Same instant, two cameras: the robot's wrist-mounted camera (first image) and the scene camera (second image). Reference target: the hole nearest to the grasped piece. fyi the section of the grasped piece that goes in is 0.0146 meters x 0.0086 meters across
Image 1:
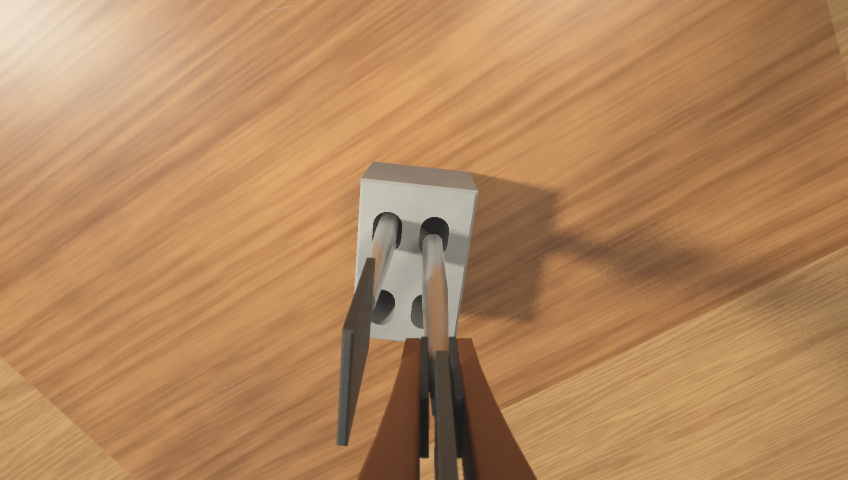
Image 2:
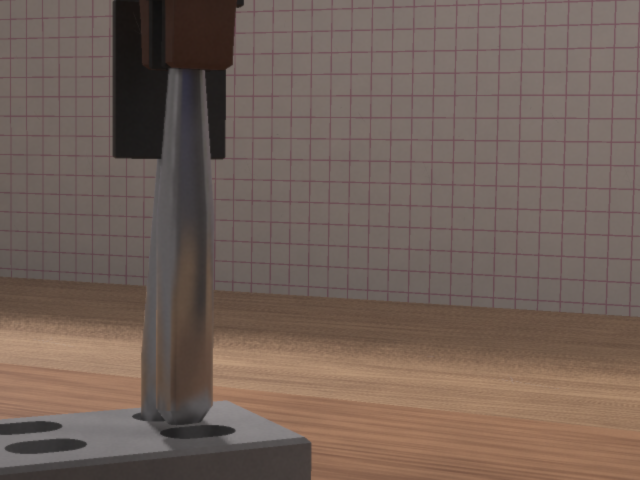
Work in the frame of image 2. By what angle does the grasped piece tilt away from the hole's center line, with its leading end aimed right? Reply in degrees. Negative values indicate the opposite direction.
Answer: 0
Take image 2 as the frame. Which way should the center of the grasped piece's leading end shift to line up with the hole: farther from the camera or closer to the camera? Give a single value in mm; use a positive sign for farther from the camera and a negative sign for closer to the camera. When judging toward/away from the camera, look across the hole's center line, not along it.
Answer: 0.9
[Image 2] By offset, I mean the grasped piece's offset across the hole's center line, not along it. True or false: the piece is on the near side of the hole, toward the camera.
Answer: True
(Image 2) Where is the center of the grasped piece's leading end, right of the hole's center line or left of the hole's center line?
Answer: Left
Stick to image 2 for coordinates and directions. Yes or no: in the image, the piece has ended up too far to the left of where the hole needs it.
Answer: Yes
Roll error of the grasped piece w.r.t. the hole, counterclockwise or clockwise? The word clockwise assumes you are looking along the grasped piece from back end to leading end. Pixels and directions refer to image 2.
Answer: Counterclockwise
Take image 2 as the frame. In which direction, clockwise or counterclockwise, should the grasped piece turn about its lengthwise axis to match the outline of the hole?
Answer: Clockwise
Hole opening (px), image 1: [433, 237]
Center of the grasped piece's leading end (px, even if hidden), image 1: [432, 246]
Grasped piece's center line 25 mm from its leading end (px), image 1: [433, 268]
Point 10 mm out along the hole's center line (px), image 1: [434, 244]
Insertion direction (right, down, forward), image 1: [0.00, -0.33, 0.94]
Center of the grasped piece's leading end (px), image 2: [184, 422]
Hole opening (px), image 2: [198, 431]
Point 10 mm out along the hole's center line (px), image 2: [198, 391]
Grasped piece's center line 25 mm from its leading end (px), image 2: [185, 321]
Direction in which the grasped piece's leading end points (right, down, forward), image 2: [-0.01, 1.00, 0.08]
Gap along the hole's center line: 2.6 mm
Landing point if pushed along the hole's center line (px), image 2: [184, 432]
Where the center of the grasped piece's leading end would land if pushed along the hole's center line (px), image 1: [432, 244]
